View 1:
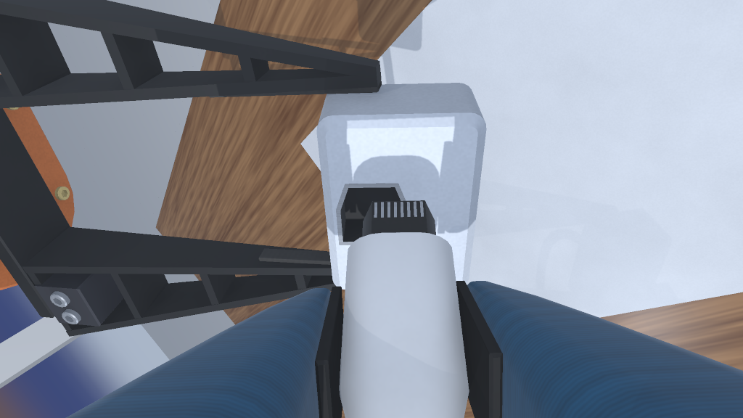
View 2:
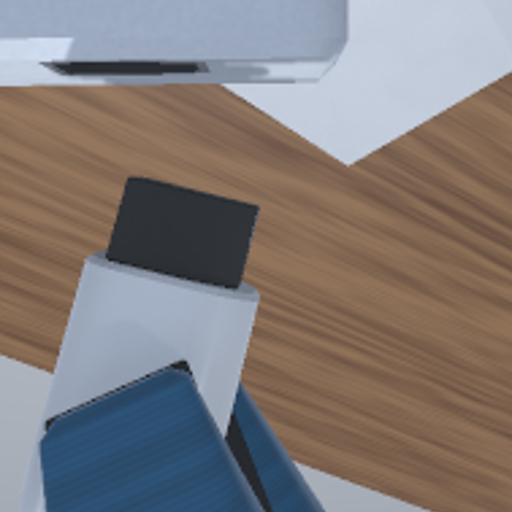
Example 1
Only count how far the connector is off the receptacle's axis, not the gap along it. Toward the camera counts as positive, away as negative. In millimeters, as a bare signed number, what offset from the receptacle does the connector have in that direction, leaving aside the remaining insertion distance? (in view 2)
-4.8

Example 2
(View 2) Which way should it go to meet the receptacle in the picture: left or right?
Left

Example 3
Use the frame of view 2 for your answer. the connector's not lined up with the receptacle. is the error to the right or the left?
to the right

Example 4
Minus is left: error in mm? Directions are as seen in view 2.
7.5 mm

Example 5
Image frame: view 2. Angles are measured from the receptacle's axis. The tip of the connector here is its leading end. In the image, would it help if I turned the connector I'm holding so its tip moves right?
No
